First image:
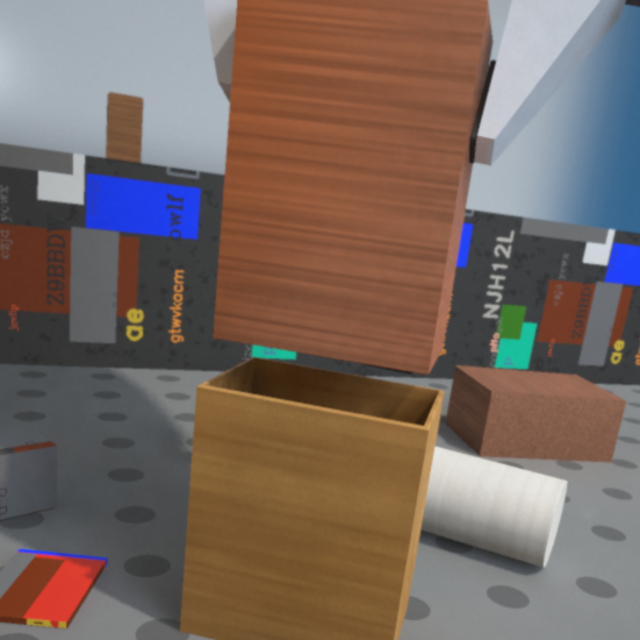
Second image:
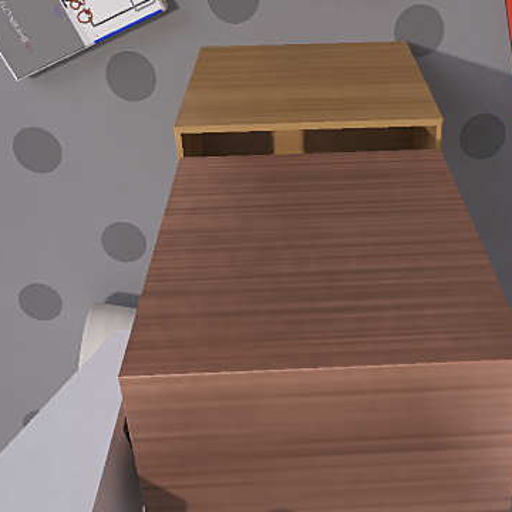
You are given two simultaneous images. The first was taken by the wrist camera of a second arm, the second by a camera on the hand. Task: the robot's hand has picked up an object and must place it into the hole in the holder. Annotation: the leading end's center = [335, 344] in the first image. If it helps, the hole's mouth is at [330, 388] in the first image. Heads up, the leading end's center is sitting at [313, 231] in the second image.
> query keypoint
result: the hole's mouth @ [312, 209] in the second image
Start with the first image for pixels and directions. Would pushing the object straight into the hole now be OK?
Yes. It's lined up and straight, so push it straight in.
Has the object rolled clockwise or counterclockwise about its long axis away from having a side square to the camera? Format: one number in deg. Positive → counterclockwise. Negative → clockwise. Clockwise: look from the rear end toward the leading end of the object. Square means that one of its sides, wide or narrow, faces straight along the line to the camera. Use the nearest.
-12.2
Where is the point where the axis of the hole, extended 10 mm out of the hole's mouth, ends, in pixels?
[335, 347]
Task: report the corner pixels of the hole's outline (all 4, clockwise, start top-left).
[204, 384], [255, 357], [439, 390], [424, 426]
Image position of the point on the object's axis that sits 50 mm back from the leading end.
[362, 116]
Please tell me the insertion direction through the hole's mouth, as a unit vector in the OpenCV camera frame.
[-0.13, 0.95, 0.29]
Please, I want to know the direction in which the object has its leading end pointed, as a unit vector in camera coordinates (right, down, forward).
[-0.13, 0.95, 0.28]
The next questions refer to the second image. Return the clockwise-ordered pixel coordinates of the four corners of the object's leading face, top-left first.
[180, 157], [440, 148], [432, 297], [199, 307]
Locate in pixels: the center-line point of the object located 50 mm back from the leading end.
[323, 379]
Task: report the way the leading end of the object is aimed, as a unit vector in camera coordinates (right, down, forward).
[-0.06, -0.57, 0.82]
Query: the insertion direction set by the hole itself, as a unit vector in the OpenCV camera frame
[-0.06, -0.57, 0.82]
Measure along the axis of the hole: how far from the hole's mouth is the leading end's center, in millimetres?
11 mm
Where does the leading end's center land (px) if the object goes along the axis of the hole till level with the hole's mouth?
[312, 209]
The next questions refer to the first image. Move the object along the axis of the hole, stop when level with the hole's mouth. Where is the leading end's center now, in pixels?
[329, 388]
